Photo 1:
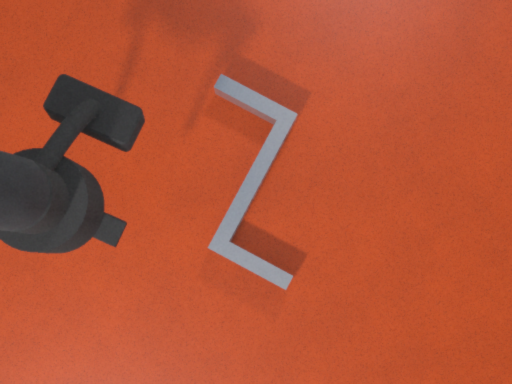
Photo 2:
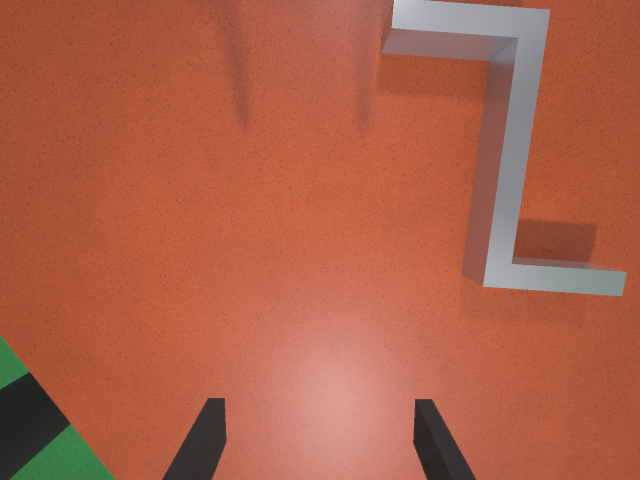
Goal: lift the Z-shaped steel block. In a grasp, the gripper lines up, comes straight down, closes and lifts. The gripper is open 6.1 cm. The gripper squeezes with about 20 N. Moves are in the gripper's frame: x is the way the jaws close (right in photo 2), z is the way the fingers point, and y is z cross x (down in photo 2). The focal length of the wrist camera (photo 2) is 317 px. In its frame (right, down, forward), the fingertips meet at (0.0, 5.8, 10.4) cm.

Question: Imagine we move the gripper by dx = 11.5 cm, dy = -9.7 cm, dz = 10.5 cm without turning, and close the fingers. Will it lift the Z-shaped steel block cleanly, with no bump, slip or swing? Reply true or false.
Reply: true
